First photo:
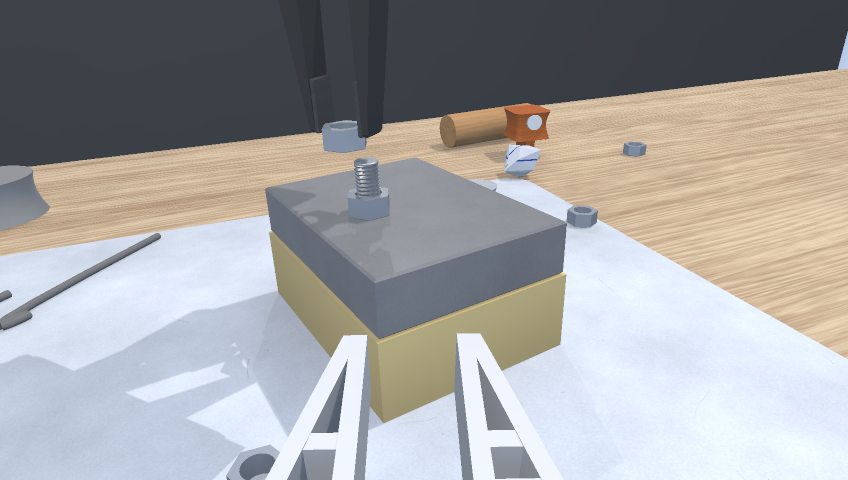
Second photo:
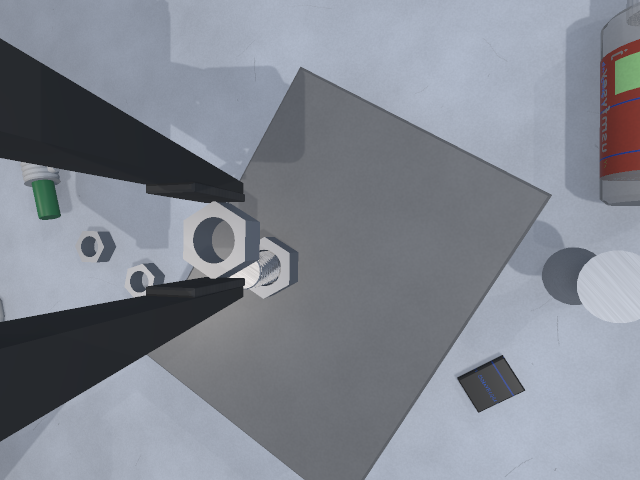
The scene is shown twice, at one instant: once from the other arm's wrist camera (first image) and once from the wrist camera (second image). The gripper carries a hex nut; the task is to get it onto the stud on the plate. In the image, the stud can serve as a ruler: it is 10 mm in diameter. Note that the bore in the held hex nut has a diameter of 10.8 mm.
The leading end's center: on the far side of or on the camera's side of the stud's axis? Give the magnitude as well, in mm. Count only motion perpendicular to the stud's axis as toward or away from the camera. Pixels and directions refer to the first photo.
Far side, 4 mm

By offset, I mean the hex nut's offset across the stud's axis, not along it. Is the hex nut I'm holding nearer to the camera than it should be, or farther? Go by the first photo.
It's farther than it should be.

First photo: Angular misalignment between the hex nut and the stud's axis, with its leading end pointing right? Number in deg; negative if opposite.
0

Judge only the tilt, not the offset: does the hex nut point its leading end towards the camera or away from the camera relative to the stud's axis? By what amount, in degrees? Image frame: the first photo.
0°

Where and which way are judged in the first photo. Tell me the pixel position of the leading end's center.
[345, 147]

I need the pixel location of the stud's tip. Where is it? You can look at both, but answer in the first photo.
[366, 160]

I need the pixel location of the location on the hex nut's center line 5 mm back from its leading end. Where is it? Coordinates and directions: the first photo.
[344, 134]

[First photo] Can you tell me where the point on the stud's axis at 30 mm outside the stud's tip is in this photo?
[360, 81]

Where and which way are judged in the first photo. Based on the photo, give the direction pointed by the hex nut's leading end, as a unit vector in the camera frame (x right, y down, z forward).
[0.03, 0.91, 0.41]

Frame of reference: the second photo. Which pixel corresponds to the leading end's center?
[231, 240]

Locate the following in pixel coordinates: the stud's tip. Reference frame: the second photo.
[243, 271]

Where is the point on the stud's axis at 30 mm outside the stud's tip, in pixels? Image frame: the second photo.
[174, 283]

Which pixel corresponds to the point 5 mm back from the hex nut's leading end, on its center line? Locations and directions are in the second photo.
[221, 240]

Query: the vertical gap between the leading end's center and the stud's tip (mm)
5 mm

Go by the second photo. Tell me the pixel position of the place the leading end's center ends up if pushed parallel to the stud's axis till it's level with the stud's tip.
[239, 240]

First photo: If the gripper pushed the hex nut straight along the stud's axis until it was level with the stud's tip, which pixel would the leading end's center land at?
[346, 159]
